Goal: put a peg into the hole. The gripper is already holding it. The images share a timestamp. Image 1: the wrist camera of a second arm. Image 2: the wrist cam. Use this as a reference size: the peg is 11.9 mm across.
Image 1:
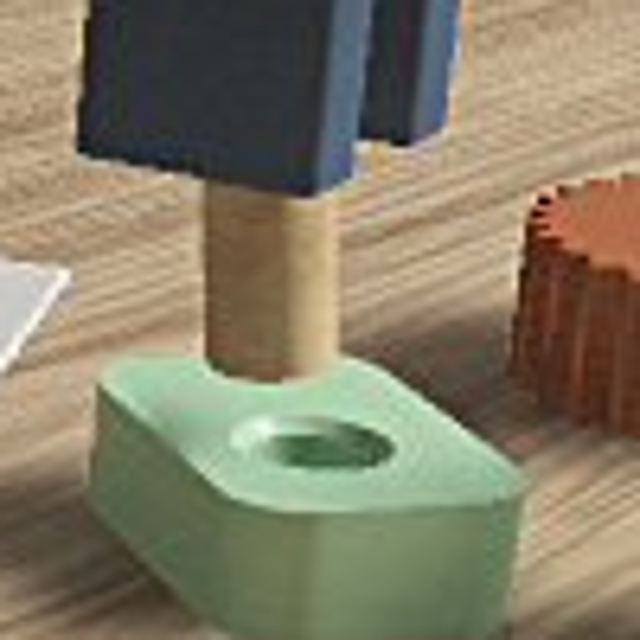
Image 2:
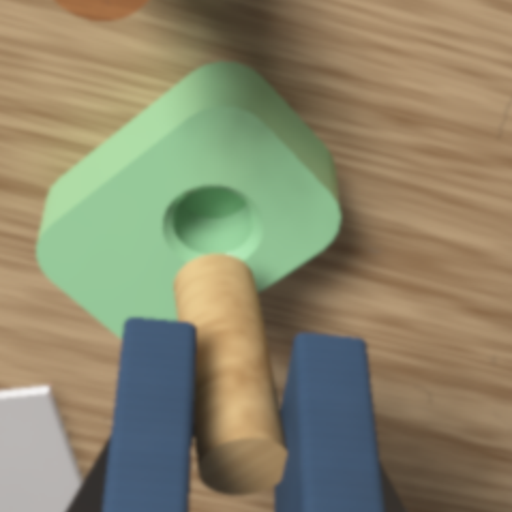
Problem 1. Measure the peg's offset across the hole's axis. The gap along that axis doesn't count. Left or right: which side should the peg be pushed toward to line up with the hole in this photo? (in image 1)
right

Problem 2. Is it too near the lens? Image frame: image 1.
No

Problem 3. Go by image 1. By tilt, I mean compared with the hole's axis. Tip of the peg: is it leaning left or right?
Right.

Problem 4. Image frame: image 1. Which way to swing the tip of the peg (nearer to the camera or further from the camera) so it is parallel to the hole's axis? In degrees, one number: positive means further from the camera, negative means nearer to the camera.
-6

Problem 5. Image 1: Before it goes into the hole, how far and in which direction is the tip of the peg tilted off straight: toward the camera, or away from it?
6° away from the camera
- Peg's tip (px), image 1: (271, 356)
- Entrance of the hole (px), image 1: (313, 442)
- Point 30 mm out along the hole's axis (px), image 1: (350, 120)
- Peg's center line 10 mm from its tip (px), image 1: (269, 253)
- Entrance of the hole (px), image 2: (212, 227)
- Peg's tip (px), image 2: (214, 284)
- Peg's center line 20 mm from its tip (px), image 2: (230, 385)
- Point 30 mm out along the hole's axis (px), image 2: (208, 363)
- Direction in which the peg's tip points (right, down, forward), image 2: [-0.11, -0.75, 0.66]
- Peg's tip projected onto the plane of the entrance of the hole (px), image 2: (215, 253)
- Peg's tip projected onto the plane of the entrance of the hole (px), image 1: (263, 434)

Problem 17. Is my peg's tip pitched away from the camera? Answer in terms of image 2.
No.

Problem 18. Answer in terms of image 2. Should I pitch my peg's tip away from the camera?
Yes.
